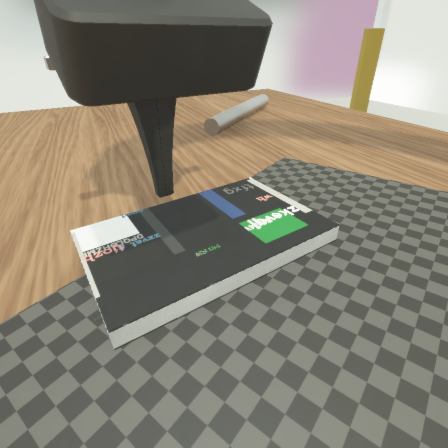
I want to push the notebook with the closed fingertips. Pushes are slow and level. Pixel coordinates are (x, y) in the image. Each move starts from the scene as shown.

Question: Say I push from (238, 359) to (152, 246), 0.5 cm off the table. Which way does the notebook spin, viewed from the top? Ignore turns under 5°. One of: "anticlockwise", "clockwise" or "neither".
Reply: clockwise

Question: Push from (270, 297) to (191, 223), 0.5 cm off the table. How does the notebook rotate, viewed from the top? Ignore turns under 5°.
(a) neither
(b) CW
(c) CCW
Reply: a

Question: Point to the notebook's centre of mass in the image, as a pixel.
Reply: (204, 235)

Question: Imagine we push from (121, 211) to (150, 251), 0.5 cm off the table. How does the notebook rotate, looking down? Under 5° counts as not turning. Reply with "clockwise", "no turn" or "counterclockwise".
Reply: counterclockwise

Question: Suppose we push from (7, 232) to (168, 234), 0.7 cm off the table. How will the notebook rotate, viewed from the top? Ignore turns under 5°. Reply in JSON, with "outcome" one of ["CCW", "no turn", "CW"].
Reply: {"outcome": "CCW"}

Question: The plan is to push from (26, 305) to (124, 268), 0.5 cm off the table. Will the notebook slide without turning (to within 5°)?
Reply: Yes

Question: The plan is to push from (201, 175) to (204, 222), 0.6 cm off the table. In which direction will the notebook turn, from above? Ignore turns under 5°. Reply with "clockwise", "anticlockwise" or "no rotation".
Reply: no rotation

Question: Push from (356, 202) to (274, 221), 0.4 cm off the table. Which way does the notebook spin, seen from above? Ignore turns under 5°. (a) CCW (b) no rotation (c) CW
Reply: b

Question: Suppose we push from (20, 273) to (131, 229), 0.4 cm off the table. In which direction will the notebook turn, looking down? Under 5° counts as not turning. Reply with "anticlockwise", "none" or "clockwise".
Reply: clockwise

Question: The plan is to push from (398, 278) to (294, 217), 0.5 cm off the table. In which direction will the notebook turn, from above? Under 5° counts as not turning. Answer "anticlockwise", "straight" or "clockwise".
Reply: anticlockwise
